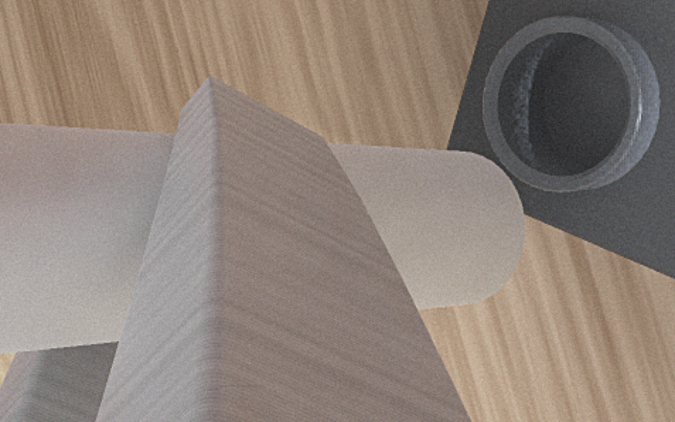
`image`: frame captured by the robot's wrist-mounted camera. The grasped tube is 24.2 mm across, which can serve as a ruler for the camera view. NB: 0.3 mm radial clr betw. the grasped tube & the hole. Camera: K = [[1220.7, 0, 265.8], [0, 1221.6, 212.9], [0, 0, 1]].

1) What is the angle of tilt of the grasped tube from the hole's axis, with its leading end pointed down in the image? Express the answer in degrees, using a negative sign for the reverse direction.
4

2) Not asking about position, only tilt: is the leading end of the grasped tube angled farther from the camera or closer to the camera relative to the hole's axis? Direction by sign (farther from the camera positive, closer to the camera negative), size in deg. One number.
-1

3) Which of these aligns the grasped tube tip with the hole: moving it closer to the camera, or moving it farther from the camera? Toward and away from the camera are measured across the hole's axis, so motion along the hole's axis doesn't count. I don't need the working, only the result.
closer

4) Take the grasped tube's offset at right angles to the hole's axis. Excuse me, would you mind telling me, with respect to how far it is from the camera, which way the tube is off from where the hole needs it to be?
Too far from the camera
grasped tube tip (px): (457, 228)
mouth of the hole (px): (557, 104)
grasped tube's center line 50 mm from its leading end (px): (239, 232)
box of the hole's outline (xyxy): [494, 32, 625, 176]
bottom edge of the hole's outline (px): (562, 176)
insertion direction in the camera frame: [0.66, -0.07, 0.75]
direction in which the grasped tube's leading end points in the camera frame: [0.67, 0.00, 0.74]
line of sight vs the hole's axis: 28°
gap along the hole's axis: 28 mm
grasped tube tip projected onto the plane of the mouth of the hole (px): (545, 214)
